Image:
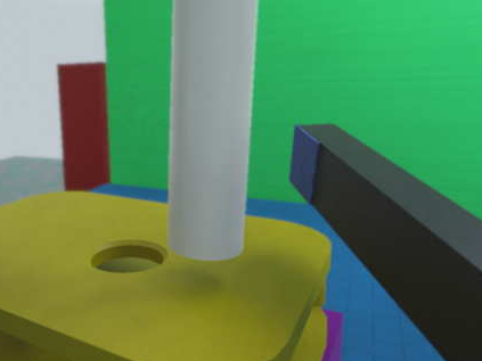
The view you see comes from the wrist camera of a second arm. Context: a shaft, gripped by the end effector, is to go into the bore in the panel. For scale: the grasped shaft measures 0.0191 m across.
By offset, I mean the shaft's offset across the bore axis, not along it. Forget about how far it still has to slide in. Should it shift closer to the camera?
No

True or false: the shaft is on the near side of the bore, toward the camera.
True

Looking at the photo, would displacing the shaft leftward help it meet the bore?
Yes

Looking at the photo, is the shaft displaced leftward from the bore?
No

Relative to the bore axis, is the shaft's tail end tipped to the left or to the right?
Right

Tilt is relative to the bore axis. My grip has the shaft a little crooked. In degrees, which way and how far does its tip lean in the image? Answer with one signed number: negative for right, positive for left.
2°
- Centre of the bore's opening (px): (127, 254)
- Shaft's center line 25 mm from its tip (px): (208, 148)
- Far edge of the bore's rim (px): (129, 241)
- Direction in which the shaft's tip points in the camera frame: [-0.01, 0.98, 0.19]
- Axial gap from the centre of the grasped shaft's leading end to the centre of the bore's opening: 9.4 mm
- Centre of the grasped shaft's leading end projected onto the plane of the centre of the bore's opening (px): (204, 278)
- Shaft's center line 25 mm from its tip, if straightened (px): (204, 148)
